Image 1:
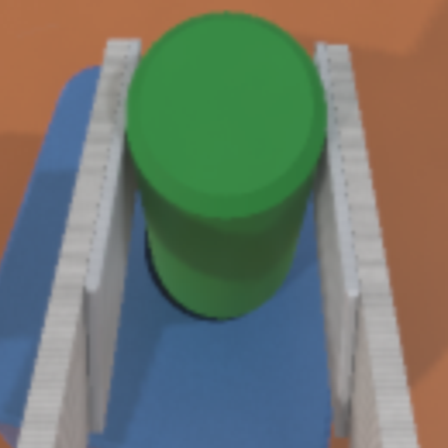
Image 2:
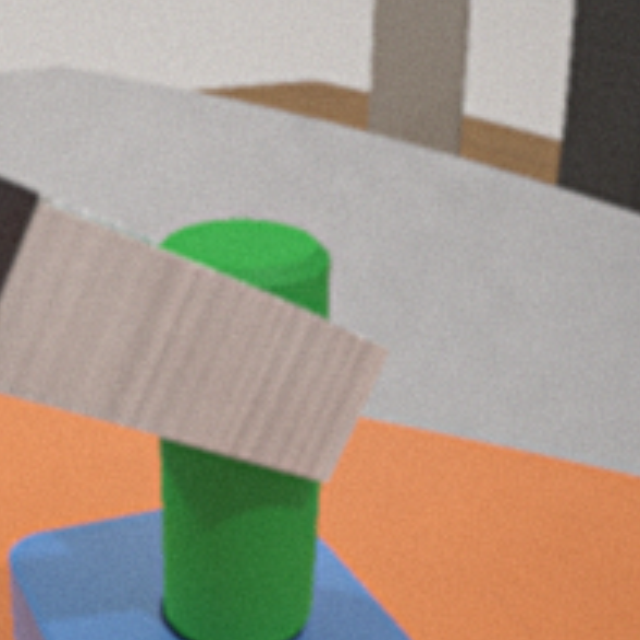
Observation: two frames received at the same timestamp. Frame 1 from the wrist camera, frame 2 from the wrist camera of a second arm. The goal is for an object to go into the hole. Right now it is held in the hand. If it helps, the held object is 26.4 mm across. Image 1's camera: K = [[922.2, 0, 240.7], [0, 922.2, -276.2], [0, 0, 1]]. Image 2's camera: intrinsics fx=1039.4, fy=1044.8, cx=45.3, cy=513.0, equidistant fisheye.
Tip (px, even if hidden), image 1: [223, 235]
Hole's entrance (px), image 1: [216, 237]
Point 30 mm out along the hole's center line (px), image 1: [217, 177]
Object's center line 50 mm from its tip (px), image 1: [225, 145]
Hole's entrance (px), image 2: [233, 609]
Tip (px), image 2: [238, 609]
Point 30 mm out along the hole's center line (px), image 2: [244, 462]
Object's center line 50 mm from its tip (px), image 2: [241, 350]
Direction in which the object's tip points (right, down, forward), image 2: [0.09, 0.83, 0.55]
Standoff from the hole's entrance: 1 mm
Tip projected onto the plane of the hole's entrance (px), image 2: [237, 613]
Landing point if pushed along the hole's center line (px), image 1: [223, 237]
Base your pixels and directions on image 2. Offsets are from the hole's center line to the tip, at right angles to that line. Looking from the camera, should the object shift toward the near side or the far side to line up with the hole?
Far side
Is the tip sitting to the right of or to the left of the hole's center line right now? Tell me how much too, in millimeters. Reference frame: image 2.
Right, 1 mm
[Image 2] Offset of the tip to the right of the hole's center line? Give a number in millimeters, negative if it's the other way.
1
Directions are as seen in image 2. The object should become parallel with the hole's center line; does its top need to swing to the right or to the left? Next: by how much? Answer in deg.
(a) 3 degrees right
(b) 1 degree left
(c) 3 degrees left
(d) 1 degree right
a
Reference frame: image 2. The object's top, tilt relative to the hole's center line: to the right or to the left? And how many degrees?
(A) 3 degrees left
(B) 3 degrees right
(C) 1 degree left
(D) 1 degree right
A
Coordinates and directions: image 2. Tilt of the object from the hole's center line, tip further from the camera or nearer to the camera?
Further
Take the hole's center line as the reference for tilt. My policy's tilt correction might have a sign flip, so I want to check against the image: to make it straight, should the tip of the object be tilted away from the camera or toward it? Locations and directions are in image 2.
The tip should be tilted toward the camera.
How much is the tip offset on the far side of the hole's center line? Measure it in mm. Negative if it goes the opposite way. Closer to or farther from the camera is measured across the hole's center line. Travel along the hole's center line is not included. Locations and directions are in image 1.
0
